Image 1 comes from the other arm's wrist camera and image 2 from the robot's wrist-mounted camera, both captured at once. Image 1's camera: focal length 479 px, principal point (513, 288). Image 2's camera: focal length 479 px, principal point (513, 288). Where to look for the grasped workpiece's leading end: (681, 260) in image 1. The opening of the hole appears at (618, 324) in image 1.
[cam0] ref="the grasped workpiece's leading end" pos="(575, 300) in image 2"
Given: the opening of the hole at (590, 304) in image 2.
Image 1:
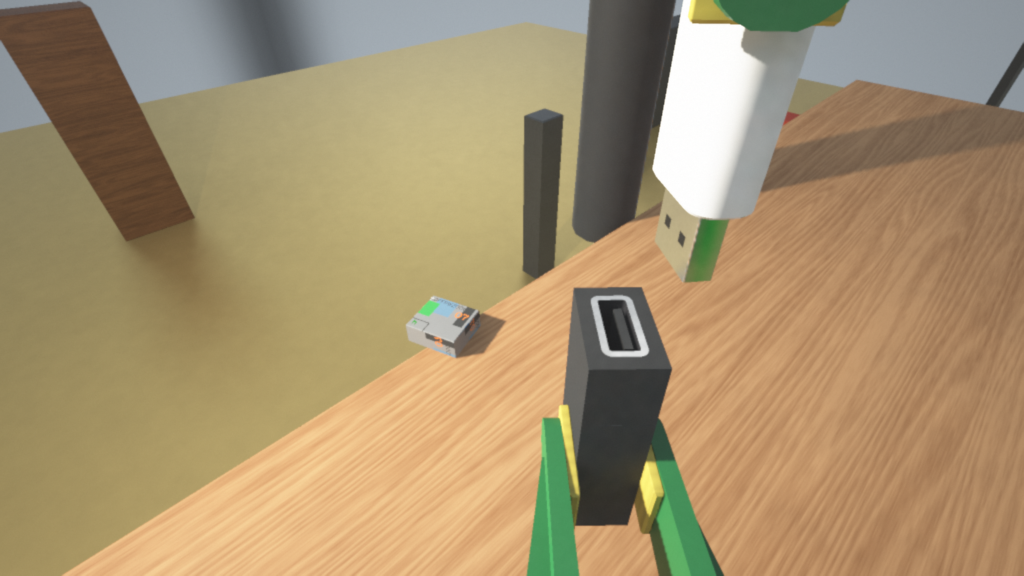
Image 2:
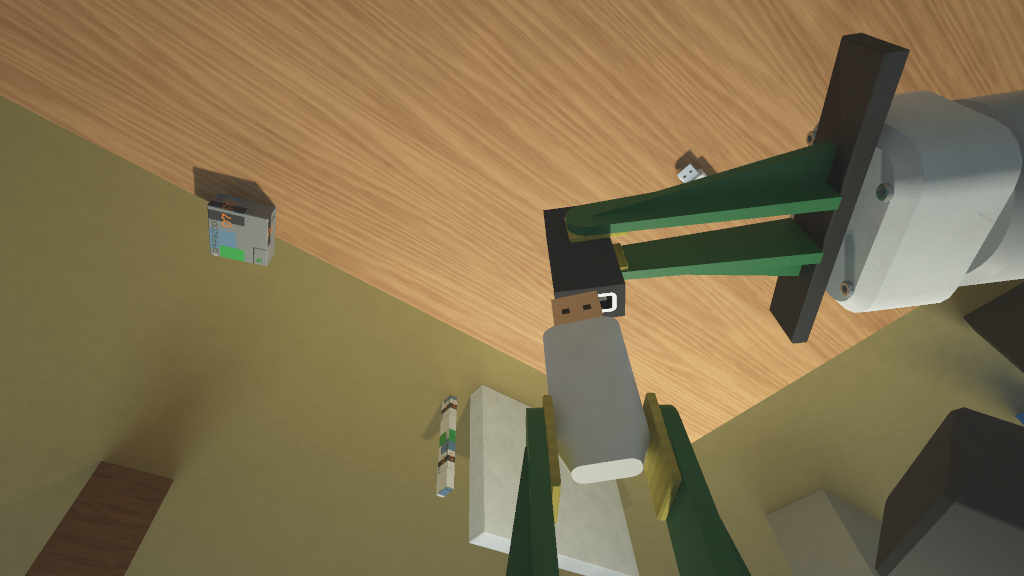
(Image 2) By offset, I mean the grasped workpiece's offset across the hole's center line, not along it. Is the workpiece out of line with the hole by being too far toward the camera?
Yes
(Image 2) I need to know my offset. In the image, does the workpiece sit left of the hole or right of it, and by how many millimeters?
Left of it, 3.9 mm
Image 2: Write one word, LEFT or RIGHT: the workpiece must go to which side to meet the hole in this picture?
RIGHT
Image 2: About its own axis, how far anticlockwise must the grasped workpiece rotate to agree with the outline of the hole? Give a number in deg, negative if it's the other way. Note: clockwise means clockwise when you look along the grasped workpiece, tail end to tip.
-6
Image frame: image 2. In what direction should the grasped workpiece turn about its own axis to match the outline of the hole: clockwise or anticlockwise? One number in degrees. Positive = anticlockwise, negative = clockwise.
-6
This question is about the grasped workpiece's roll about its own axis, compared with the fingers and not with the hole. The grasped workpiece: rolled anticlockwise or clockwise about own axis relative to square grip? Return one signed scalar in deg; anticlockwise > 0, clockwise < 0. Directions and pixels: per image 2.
14
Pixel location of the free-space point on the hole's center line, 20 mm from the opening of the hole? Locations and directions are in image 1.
(637, 212)
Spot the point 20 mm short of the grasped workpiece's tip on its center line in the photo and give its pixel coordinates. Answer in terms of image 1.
(712, 134)
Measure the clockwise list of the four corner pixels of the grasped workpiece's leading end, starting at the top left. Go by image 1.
(653, 241), (679, 239), (711, 281), (682, 284)
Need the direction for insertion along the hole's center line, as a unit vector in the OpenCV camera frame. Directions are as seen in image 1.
[0.00, 0.80, 0.61]
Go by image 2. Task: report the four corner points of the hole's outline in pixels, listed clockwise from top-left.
(568, 300), (612, 295), (612, 308), (569, 313)
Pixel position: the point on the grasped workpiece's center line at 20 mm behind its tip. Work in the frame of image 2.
(585, 358)
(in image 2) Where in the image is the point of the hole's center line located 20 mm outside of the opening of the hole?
(602, 356)
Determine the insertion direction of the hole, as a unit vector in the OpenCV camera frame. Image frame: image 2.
[-0.02, -0.63, 0.78]
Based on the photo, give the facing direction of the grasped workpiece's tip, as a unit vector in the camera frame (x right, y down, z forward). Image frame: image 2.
[-0.02, -0.63, 0.78]
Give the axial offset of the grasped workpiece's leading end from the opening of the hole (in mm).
8.8
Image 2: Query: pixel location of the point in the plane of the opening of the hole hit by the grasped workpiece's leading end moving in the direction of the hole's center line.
(571, 279)
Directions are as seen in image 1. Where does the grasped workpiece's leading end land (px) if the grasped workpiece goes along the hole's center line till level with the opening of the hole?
(670, 303)
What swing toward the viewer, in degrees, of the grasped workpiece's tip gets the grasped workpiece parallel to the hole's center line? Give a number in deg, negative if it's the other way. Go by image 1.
0
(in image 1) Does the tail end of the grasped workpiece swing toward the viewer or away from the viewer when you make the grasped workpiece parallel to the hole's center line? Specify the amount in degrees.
0 degrees
